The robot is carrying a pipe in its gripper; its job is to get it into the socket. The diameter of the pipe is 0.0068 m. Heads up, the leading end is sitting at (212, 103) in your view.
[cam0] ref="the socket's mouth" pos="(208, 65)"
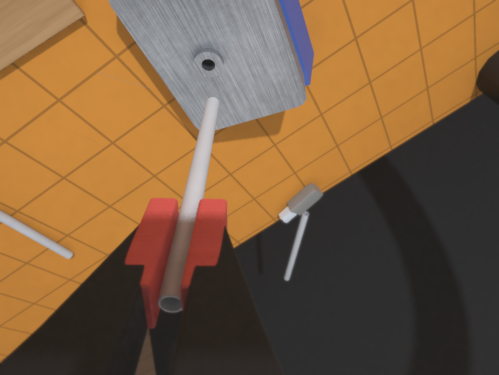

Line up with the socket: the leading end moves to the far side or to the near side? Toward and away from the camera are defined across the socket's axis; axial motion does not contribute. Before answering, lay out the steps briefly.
Leading end at (212, 103), socket at (208, 65)
Gap along the axis ≈ 29.1 mm
Pushed straight in, it lands at (215, 67)
Its miss has a component of 1.9 px to the far side
Scale that way ≈ 1.49 px/mm
Offset = 1.9 / 1.49 = 1.3 mm
=> Near side
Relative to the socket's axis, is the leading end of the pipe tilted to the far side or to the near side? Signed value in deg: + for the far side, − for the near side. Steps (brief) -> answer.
If it were straight, the pipe would be seen about 42° from end-on
It's seen about 23° from end-on
Its tail end leans 42 - 23 = 19° to the near side, so its leading end points to the far side
=> 19
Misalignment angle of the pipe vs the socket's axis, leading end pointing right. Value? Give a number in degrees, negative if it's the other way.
3
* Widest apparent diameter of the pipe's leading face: 13 px
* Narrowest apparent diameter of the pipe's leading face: 12 px
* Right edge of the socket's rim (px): (215, 65)
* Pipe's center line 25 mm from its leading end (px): (208, 124)
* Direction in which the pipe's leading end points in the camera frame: [0.00, -0.57, 0.82]
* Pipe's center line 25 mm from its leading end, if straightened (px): (210, 139)
